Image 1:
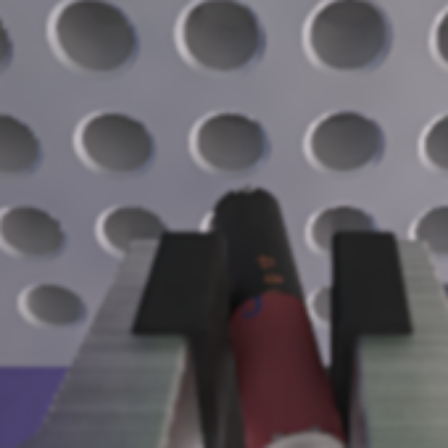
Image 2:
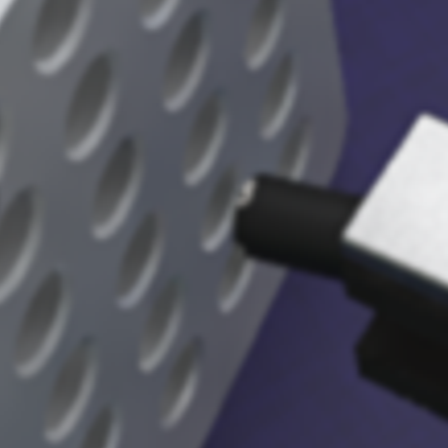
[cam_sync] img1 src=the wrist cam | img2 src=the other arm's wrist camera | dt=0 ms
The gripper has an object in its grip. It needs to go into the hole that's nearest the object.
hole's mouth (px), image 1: (230, 146)
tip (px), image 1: (246, 213)
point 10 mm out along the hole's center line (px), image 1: (225, 180)
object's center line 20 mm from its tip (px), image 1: (266, 305)
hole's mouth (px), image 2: (119, 185)
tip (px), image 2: (251, 214)
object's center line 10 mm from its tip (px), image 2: (324, 232)
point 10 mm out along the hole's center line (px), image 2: (192, 209)
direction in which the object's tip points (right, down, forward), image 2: [-0.93, -0.16, 0.34]
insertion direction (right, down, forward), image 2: [-0.94, -0.27, 0.18]
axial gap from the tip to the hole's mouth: 18.4 mm
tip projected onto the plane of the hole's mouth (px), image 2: (114, 169)
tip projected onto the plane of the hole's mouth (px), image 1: (253, 146)
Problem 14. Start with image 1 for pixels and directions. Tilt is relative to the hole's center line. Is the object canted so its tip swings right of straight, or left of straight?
Left
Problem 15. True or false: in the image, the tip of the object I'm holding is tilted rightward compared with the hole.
False
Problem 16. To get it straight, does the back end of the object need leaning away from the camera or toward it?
Away from the camera
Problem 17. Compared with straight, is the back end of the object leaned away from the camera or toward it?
Toward the camera
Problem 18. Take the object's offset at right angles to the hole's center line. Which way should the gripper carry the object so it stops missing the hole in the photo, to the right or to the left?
It should carry it to the left.
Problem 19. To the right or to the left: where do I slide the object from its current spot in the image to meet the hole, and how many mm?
To the left, 3.9 mm
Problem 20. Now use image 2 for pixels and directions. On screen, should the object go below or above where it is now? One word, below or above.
below
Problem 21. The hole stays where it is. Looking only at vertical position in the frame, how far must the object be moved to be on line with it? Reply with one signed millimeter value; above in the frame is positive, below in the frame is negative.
-1.6 mm
